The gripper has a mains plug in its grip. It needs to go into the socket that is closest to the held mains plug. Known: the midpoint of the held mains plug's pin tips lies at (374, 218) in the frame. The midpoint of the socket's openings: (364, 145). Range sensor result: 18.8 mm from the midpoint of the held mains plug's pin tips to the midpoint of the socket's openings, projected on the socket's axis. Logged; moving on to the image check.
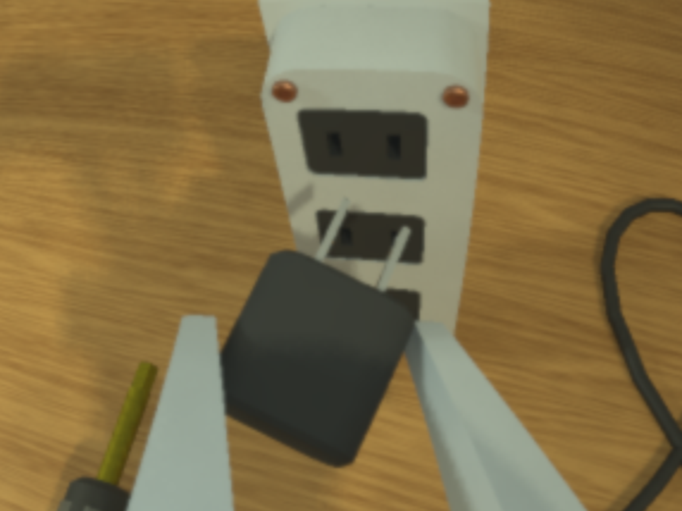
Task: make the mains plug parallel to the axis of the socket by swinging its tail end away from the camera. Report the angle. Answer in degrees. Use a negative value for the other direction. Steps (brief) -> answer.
If it were straight, the mains plug would be seen about 54° from end-on
It's seen about 63° from end-on
Its tail end leans 63 - 54 = 9° away from the camera, so its tip points toward the camera
So: -9
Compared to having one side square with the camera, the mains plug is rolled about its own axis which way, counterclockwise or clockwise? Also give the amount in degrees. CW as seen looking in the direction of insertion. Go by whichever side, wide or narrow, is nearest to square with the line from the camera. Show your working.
Across its tip, its midline runs from (341, 202) to (407, 234)
Square to the camera, that would run from (341, 203) to (407, 234)
So it's rolled about 1° clockwise
So: Clockwise, 1°
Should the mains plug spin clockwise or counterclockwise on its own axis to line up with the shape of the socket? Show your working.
Across its tip, its midline runs from (341, 202) to (407, 234)
Matched to the socket, that would run from (341, 207) to (408, 229)
So it's rolled about 17° clockwise
So: Counterclockwise
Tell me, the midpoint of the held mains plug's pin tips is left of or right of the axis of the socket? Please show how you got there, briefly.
Tip at (374, 218), socket at (364, 145)
Gap along the axis ≈ 18.8 mm
Pushed straight in, it lands at (381, 147)
Its miss has a component of 17.4 px right
Scale that way ≈ 4.73 px/mm
Offset = 17.4 / 4.73 = 3.7 mm
So: Right
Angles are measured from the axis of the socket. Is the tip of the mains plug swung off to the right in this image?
Yes.
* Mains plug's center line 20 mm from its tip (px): (334, 306)
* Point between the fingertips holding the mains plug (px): (313, 331)
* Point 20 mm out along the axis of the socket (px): (355, 222)
